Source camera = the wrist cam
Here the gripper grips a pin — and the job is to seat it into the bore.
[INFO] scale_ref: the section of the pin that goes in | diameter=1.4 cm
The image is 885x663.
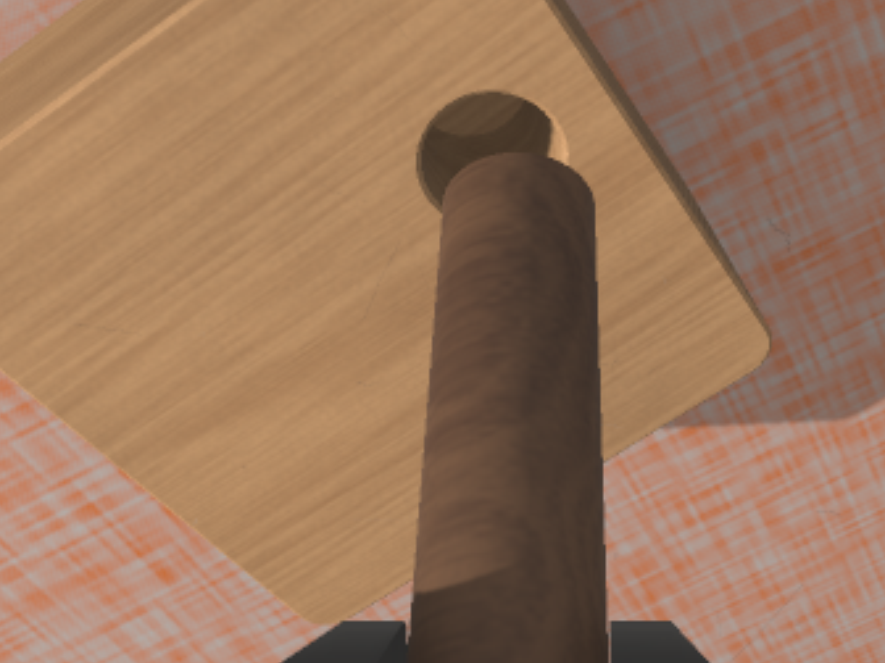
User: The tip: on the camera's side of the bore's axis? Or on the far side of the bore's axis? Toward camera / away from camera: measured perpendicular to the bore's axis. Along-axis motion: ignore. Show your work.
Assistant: Tip at (519, 208), bore at (493, 161)
Gap along the axis ≈ 15.4 mm
Pushed straight in, it lands at (498, 140)
Its miss has a component of 18.6 px towards the camera
Scale that way ≈ 8.96 px/mm
Offset = 18.6 / 8.96 = 2.1 mm
Answer: Camera's side
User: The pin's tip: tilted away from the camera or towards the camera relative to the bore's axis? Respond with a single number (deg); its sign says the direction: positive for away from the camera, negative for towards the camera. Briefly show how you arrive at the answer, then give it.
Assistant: If it were straight, the pin would be seen about 28° from end-on
It's seen about 45° from end-on
Its back end leans 45 - 28 = 17° away from the camera, so its tip points towards the camera
Answer: -17
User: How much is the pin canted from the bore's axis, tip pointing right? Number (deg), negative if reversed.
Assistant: 13
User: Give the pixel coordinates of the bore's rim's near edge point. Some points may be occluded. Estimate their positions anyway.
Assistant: (473, 97)
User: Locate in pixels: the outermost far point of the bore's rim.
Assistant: (511, 222)
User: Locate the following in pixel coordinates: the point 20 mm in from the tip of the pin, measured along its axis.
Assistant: (515, 383)
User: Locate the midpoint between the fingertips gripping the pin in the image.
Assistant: (508, 657)
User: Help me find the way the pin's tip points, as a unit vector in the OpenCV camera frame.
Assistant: [-0.02, -0.78, 0.62]
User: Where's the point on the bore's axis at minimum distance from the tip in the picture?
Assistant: (513, 231)
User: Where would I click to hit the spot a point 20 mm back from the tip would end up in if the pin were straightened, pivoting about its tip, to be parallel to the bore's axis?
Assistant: (554, 323)
